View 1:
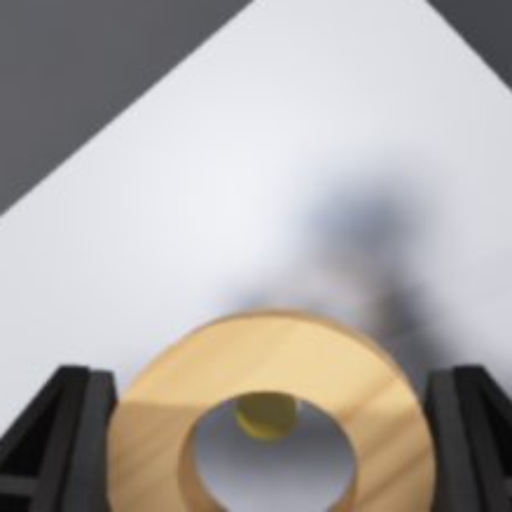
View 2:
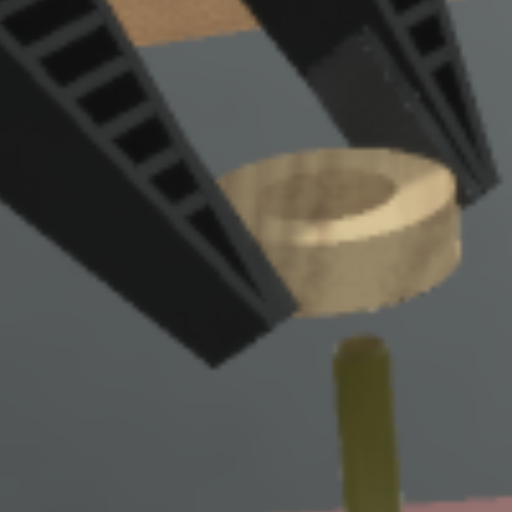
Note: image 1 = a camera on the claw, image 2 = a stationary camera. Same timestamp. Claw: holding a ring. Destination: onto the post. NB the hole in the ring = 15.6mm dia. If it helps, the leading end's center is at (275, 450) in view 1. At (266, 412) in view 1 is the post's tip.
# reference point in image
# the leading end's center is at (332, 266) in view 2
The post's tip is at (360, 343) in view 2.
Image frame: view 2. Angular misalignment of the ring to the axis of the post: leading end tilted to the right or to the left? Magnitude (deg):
0 deg

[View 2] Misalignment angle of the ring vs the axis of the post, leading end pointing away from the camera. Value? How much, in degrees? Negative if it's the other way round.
0

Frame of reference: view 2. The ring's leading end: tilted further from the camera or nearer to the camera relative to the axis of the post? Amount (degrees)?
0 deg

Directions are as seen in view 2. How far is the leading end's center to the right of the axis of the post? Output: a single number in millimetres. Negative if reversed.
-2.4

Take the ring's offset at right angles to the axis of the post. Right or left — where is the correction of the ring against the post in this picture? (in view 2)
Right
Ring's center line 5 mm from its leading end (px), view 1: (270, 464)
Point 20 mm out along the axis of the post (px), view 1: (243, 460)
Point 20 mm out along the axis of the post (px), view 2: (347, 179)
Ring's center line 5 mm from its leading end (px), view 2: (328, 225)
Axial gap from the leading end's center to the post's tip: 9.7 mm
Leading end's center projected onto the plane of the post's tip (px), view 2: (338, 346)
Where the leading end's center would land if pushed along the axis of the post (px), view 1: (283, 428)

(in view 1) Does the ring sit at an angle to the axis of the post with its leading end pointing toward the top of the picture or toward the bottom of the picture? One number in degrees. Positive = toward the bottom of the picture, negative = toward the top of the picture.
0

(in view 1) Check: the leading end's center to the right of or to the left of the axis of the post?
Right

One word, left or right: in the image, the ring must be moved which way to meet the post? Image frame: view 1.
left
